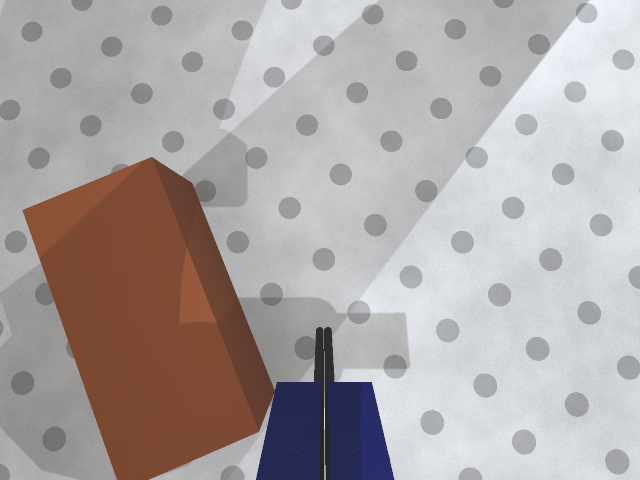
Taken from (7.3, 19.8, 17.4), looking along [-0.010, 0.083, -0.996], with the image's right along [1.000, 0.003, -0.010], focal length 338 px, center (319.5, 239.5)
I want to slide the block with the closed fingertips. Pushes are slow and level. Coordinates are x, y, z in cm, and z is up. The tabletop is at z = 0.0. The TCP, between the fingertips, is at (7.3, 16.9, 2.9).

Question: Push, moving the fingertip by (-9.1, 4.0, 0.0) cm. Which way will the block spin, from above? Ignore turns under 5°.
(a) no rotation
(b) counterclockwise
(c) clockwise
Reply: b

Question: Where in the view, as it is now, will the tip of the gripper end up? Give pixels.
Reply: (113, 244)

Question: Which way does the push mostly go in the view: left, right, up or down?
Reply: left

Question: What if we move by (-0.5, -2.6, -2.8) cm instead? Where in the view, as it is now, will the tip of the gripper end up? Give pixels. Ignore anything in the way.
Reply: (312, 379)
